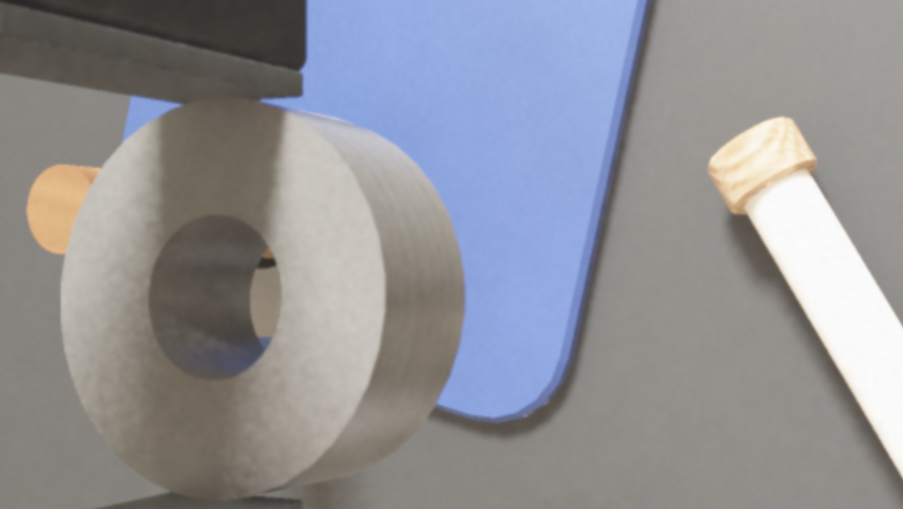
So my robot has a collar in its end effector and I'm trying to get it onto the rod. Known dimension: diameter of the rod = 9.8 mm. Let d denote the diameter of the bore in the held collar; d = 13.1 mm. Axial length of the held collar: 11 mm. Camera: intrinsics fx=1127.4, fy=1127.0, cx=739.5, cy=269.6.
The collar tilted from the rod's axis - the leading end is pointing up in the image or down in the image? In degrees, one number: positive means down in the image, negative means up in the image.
+2
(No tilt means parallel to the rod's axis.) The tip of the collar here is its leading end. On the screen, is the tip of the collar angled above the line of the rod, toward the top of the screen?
No
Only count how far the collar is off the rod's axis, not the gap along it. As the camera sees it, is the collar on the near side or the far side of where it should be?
the near side
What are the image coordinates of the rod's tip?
[61, 209]
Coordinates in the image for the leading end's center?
[310, 299]
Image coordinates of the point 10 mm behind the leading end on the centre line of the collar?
[225, 297]
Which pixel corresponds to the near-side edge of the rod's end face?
[95, 209]
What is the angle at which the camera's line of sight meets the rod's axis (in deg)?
49
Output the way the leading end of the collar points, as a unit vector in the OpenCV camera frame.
[0.31, 0.04, 0.95]
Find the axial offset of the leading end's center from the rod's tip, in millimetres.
12.4
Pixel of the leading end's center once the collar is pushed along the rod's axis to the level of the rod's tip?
[394, 296]
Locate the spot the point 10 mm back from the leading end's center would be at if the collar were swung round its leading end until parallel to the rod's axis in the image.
[226, 302]
